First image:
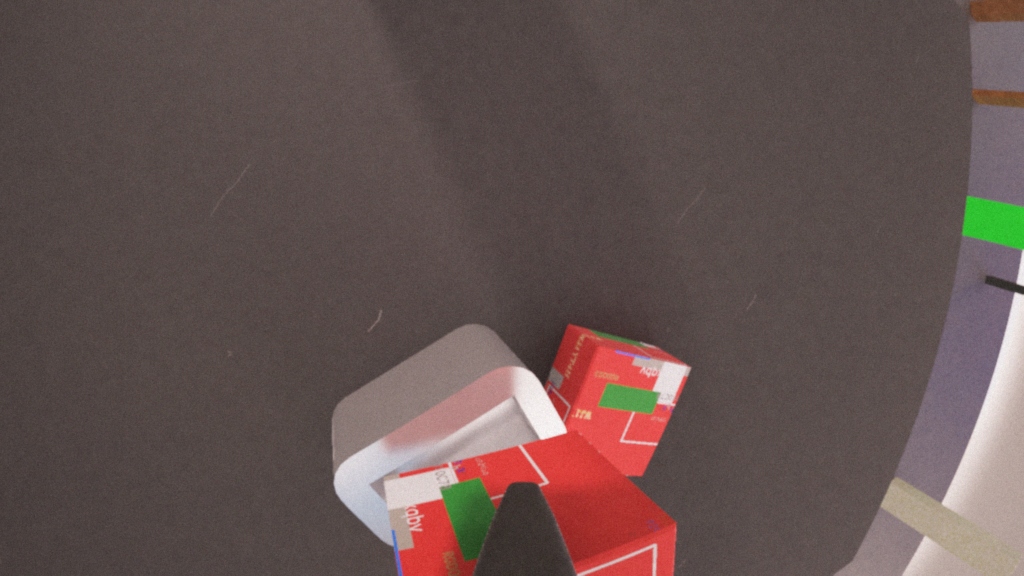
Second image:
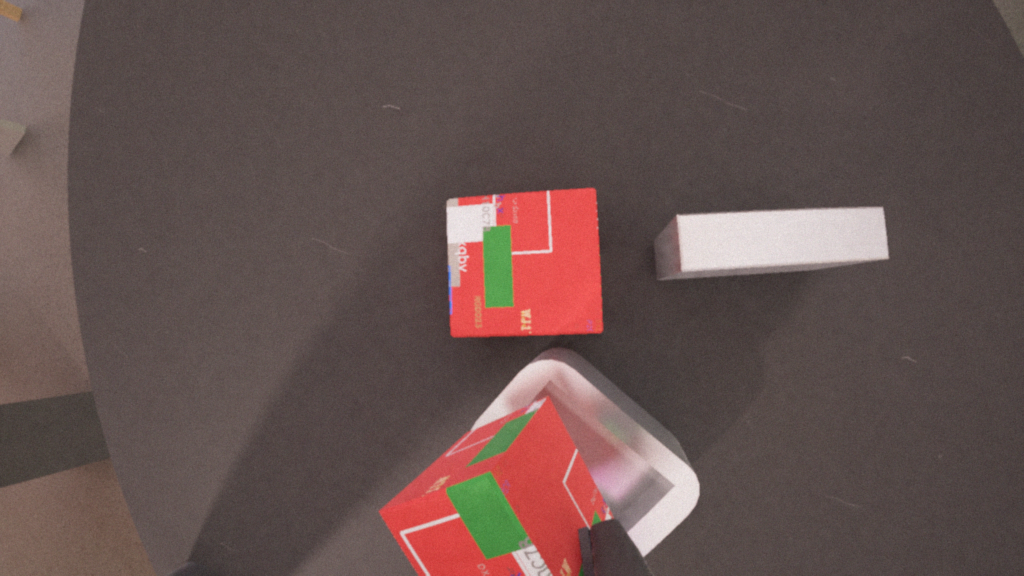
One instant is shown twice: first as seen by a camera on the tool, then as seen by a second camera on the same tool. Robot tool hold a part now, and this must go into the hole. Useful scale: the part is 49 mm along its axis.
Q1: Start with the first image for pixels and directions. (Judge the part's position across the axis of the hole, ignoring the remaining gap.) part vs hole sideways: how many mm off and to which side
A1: 4.4 mm, right
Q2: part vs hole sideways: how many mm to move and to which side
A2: 4.4 mm, left
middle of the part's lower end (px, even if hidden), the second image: (552, 496)
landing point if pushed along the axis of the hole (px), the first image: (466, 447)
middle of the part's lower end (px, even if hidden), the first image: (489, 492)
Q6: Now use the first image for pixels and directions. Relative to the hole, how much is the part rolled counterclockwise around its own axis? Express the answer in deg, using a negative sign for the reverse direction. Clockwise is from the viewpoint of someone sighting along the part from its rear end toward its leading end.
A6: -21.9
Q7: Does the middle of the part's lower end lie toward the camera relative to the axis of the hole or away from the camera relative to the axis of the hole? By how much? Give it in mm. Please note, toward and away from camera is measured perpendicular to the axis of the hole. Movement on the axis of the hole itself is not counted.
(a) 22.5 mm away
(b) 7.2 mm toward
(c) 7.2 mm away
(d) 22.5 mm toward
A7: b
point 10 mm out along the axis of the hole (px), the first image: (469, 487)
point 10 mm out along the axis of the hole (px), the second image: (585, 475)
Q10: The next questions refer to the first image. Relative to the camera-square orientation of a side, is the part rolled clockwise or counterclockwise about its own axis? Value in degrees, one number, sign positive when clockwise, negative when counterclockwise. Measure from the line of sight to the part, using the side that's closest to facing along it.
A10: 13.5
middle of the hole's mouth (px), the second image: (586, 464)
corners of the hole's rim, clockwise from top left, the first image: (368, 484), (514, 395), (548, 450), (414, 532)
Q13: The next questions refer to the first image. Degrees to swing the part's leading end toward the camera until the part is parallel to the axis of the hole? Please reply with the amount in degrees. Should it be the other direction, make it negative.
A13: 6.7
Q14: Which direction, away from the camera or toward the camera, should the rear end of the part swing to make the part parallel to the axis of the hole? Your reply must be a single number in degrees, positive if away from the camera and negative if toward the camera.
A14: 6.7
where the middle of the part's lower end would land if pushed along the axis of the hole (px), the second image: (559, 467)
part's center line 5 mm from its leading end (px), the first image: (494, 502)
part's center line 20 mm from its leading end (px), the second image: (535, 532)
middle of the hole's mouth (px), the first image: (461, 469)
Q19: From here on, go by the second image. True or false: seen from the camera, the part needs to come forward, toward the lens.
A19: True
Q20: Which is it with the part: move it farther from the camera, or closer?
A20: Move it closer to the camera, 2.4 mm.
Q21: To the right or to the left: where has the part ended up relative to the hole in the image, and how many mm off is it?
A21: To the left, 8.1 mm
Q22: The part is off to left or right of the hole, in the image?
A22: Left
